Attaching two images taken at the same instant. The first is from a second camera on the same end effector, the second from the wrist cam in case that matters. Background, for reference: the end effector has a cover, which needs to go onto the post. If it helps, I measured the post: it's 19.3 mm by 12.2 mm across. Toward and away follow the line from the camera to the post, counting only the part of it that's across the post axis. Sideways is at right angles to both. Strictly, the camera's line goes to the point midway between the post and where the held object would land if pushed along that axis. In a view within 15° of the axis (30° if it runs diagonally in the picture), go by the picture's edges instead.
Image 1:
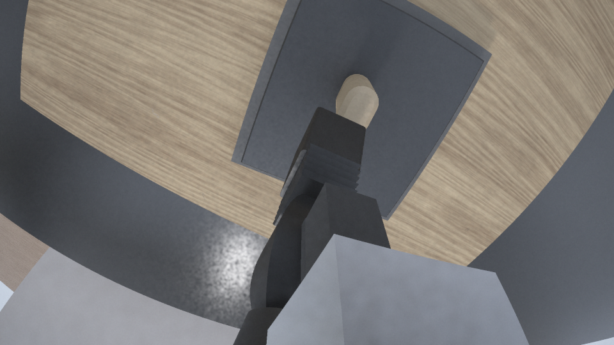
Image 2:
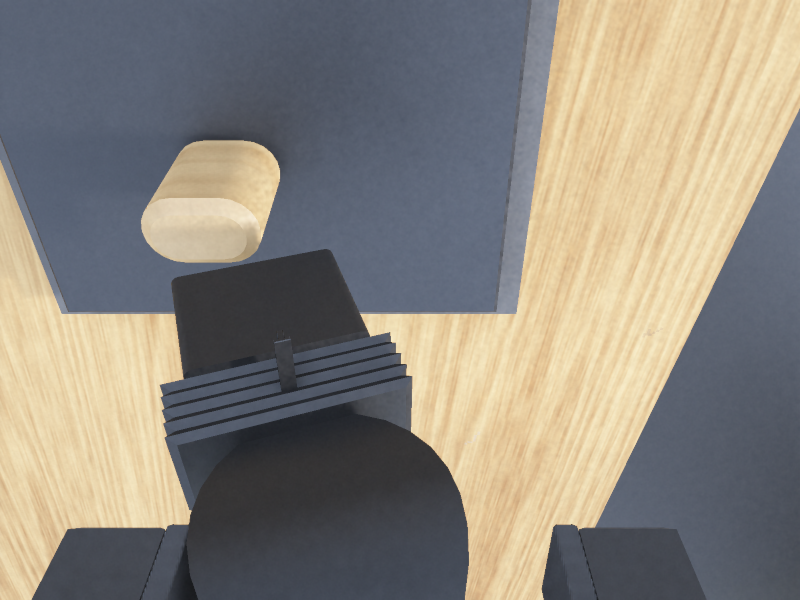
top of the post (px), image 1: [357, 112]
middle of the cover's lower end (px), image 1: [328, 141]
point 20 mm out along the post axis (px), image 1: [363, 135]
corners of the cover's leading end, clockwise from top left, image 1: [318, 105], [367, 127], [337, 171], [295, 153]
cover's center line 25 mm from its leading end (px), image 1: [312, 200]
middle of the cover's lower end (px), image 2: [260, 304]
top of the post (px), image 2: [198, 237]
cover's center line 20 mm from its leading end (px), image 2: [286, 396]
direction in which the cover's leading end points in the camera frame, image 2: [-0.33, -0.60, 0.73]
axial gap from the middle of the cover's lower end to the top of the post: 9.1 mm
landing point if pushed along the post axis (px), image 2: [269, 271]
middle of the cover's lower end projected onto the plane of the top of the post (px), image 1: [328, 130]
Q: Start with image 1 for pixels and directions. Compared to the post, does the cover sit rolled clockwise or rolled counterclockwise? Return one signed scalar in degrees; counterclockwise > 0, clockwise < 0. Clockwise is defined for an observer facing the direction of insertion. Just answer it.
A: 0
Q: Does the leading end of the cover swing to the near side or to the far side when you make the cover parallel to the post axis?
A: far side
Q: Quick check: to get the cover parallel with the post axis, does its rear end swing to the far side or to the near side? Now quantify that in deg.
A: 16° to the near side
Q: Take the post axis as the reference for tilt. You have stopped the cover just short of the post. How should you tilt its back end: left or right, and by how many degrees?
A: Right, 11°
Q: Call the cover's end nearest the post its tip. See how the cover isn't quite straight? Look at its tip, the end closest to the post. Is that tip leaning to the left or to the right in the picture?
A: Right
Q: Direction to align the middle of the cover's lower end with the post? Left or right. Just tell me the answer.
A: right
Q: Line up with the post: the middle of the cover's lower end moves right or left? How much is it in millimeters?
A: 10.9 mm right
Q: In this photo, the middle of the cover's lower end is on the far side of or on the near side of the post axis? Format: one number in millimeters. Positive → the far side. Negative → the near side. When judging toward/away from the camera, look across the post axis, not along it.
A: 5.8
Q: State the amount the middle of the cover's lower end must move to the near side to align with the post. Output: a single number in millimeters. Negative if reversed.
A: 5.8
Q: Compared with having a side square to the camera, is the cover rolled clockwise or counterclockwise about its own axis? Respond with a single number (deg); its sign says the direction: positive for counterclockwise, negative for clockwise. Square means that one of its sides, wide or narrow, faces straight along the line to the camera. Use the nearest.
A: -11
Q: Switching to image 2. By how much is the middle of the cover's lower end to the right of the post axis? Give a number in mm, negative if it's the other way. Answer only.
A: 12.3
